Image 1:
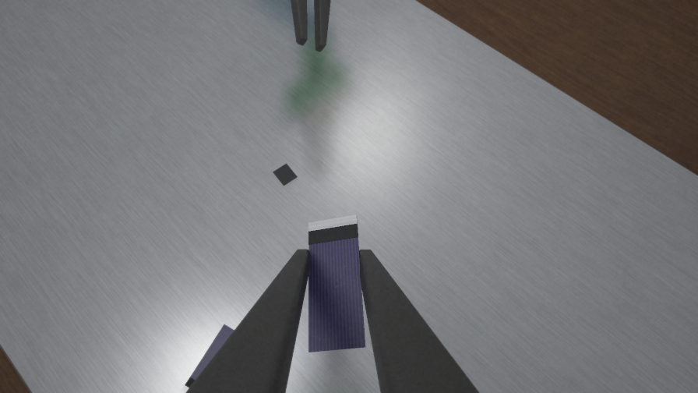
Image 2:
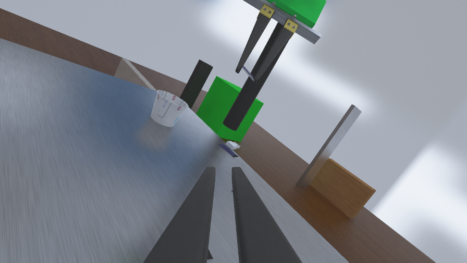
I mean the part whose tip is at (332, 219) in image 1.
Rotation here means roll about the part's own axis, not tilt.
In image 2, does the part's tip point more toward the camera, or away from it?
toward
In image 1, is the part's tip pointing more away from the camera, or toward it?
away
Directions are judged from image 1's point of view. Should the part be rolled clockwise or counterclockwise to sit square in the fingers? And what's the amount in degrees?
clockwise, 18 deg
